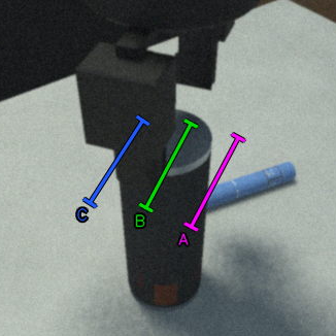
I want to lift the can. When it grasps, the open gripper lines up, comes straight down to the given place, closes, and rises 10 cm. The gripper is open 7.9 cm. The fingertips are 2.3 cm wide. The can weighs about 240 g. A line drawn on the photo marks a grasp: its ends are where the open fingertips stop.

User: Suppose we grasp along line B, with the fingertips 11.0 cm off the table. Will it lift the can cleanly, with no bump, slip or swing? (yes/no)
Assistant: yes
